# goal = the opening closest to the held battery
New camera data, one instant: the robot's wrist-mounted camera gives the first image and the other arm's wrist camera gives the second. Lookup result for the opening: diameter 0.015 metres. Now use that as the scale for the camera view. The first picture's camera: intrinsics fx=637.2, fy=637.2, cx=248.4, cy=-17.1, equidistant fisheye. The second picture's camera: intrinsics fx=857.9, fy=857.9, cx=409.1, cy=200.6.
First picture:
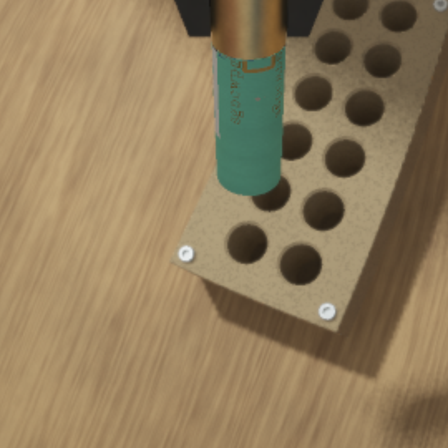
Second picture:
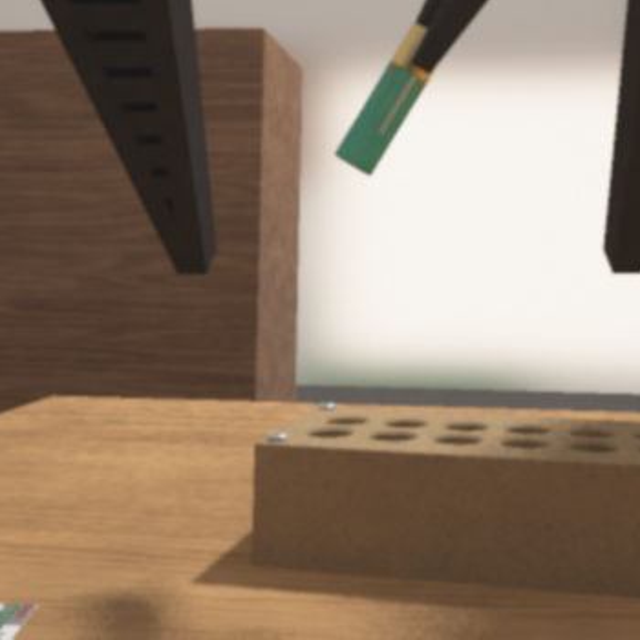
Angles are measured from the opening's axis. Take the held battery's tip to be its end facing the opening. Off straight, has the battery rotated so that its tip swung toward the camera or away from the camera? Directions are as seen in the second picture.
Away from the camera
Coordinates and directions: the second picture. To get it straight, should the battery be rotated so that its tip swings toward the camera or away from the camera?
Toward the camera
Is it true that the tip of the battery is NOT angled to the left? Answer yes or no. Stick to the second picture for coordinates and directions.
no
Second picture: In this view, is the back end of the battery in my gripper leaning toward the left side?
No
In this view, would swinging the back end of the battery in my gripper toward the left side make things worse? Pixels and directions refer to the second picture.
No
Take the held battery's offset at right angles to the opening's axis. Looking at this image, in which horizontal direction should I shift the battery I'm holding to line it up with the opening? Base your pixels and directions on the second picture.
To the left.
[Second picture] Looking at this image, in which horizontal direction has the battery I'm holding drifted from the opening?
To the right.
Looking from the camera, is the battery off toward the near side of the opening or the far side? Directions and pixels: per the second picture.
Near side
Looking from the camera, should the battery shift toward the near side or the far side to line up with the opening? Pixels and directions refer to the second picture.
Far side
